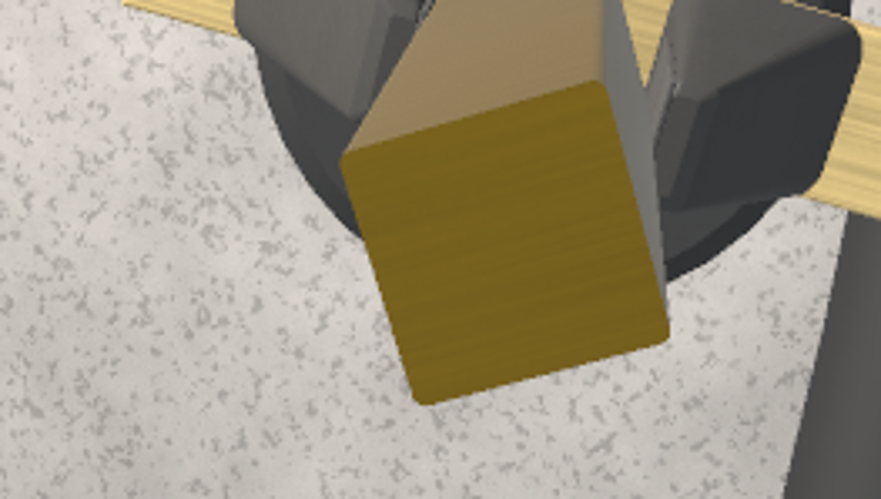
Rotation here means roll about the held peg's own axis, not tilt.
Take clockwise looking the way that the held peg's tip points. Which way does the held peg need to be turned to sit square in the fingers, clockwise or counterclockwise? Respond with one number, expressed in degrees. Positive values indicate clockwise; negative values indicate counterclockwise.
-31.6

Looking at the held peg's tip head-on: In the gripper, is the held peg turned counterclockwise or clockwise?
Counterclockwise
